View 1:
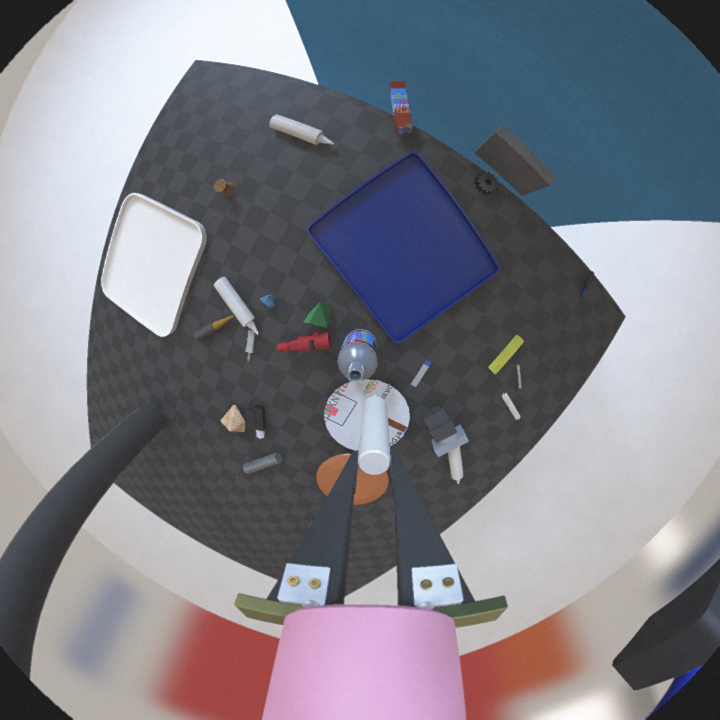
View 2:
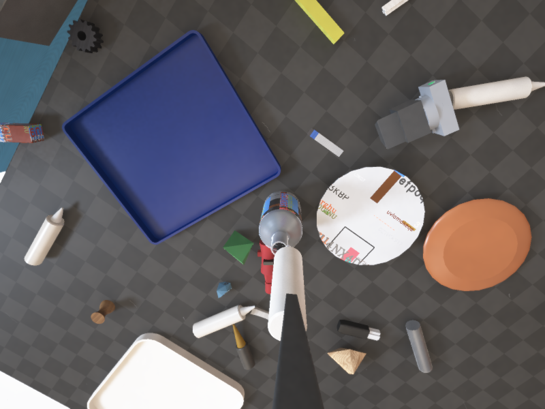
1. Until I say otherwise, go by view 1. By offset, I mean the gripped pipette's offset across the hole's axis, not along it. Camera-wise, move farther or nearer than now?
Nearer
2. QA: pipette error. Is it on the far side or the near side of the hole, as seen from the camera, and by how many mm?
Far side, 3.9 mm
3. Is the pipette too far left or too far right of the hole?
right
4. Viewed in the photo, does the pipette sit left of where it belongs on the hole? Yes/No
No
